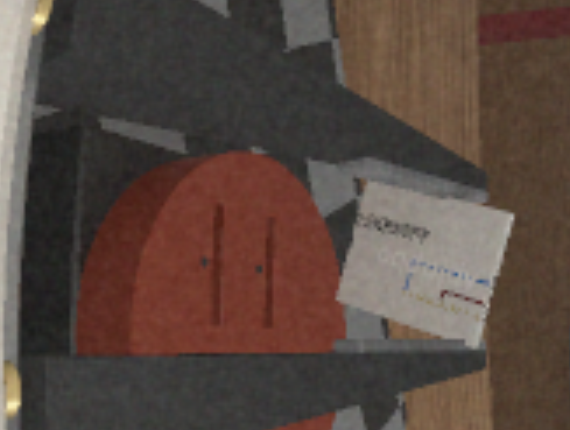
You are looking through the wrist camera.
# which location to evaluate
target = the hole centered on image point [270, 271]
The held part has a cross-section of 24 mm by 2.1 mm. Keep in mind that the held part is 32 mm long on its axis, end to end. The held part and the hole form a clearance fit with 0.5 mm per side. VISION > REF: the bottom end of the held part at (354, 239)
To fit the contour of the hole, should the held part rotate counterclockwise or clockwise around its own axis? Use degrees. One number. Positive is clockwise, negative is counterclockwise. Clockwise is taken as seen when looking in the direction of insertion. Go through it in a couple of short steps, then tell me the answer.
Across its leading end, its midline runs from (338, 300) to (370, 179)
Matched to the hole, that would run from (338, 300) to (370, 179)
So it's rolled about 0°
Final answer: 0
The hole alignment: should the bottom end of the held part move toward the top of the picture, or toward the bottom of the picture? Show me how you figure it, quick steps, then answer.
Leading end at (354, 239), hole at (270, 271)
Gap along the axis ≈ 30.9 mm
Pushed straight in, it lands at (228, 247)
Its miss has a component of 25.6 px toward the top of the picture
Scale that way ≈ 4.63 px/mm
Offset = 25.6 / 4.63 = 5.5 mm
Final answer: Down
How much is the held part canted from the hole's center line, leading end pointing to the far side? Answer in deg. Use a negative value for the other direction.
11
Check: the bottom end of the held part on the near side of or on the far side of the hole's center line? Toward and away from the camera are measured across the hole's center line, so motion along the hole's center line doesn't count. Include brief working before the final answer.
Leading end at (354, 239), hole at (270, 271)
Gap along the axis ≈ 30.9 mm
Pushed straight in, it lands at (228, 247)
Its miss has a component of 40.3 px to the near side
Scale that way ≈ 2.69 px/mm
Offset = 40.3 / 2.69 = 15.0 mm
Final answer: Near side
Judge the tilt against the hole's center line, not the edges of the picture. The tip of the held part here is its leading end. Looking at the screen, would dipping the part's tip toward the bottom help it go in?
Yes
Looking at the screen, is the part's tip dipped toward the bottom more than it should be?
No
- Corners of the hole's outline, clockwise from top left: (268, 214), (275, 216), (273, 327), (265, 326)
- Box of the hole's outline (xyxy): [265, 214, 275, 327]
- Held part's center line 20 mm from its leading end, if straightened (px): (449, 234)
